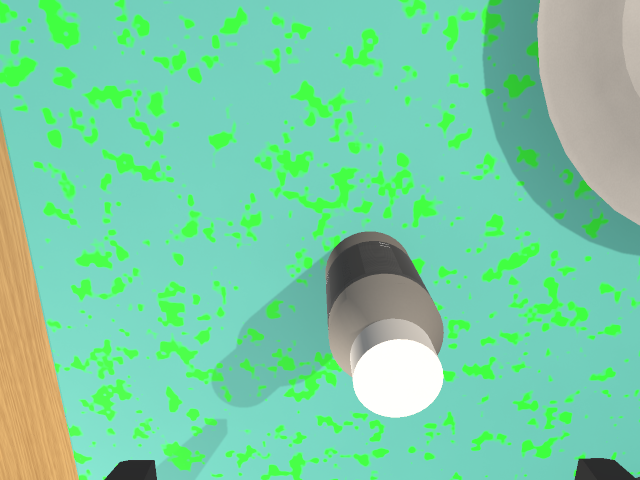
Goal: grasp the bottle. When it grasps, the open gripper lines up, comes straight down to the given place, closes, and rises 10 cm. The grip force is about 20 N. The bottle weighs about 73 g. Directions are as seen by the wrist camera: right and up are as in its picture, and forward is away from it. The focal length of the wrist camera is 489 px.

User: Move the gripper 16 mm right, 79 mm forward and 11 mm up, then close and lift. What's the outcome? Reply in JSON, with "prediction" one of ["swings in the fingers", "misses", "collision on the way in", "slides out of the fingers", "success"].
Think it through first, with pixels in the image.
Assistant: Open fingertips: [276, 334] and [506, 333]
Their height above the table: 64 mm
Way in: clear.
The fingers overlap it by 25 mm from their tips.
Width at the pads: 38 mm
Once gripped, the pads press on it about 30° from head-on.
Weight: about 73 g
Center of mass: [378, 308], 2 mm horizontally from the middle of where it's gripped
The pads can hold that.
Answer: {"prediction": "success"}
